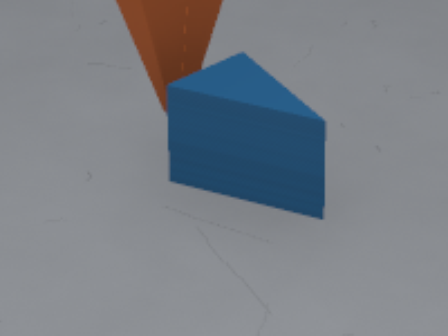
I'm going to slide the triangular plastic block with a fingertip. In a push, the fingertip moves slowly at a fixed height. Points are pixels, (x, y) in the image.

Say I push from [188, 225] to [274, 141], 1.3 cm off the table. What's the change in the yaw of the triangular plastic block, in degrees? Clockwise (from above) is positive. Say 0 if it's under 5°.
-59
